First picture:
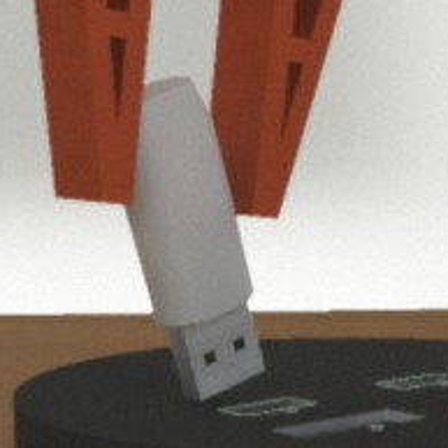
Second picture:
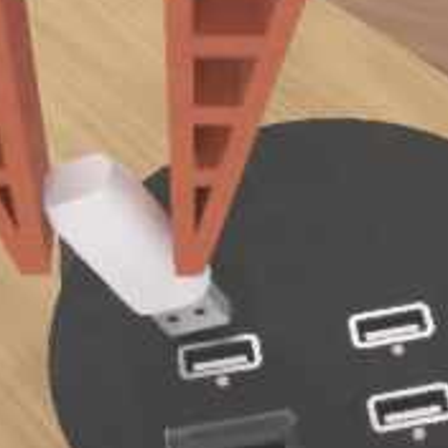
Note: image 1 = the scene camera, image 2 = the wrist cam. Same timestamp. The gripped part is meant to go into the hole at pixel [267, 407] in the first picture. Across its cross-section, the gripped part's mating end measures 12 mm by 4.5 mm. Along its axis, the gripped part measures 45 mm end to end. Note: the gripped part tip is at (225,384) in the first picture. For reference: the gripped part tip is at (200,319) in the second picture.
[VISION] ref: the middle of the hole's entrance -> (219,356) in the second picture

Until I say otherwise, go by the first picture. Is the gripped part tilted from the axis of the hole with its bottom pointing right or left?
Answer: Right

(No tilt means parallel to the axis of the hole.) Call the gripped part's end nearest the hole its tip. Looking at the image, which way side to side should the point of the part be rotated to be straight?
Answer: Left

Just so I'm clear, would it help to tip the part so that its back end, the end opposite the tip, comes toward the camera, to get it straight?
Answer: No

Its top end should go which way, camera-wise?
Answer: Away from the camera.

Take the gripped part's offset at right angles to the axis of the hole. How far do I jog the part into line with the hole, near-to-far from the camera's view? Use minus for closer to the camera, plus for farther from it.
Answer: -3.7 mm

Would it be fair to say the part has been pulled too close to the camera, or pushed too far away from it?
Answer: pushed

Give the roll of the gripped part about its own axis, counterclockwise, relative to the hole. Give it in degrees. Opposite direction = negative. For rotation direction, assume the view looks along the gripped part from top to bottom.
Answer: -7

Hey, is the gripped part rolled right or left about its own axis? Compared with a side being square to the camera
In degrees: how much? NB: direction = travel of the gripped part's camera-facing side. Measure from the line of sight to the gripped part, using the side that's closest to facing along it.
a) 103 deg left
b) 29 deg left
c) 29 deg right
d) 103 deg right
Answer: c
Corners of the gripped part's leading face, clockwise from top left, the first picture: (184,397), (249,366), (266,371), (200,402)
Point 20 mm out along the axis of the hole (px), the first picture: (266,270)
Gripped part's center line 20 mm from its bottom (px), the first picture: (192,257)
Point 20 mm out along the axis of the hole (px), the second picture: (203,294)
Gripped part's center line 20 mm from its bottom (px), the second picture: (149,263)
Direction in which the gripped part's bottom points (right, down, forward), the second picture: [0.41, 0.55, 0.73]
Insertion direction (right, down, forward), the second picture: [0.13, 0.63, 0.77]
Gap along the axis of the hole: 2.8 mm
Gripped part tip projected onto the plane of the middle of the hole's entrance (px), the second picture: (202,327)
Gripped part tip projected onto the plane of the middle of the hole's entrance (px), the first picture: (225,402)
